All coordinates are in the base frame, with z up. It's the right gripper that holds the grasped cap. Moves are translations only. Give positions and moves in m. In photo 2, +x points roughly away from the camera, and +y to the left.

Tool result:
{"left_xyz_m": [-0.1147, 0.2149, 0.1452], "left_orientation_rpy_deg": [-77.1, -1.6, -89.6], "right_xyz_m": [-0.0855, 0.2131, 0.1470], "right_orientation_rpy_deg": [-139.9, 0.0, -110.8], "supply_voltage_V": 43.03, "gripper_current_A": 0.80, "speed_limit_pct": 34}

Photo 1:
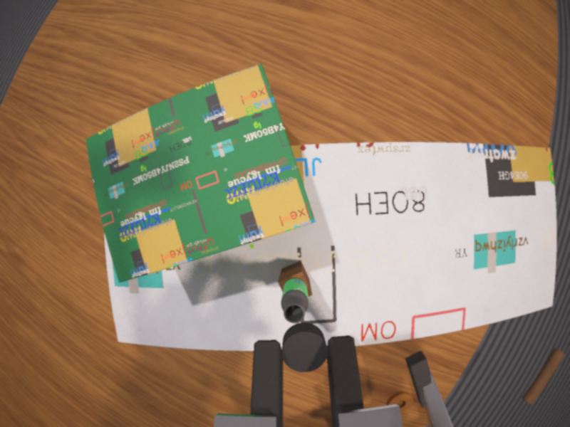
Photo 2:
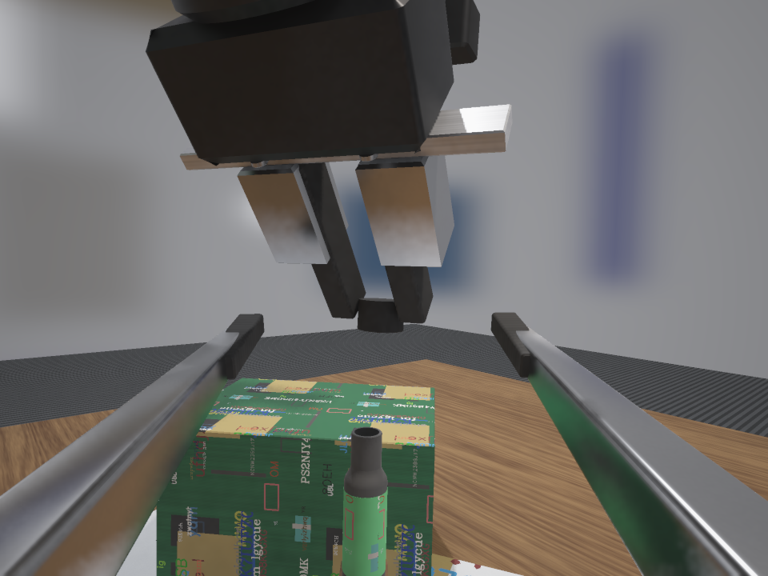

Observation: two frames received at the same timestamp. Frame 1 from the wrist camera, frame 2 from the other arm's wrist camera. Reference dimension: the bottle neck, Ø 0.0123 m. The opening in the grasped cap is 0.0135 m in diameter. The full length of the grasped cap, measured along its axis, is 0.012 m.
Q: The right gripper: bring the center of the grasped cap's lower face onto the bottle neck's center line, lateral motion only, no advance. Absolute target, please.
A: [-0.0844, 0.2175, 0.1470]
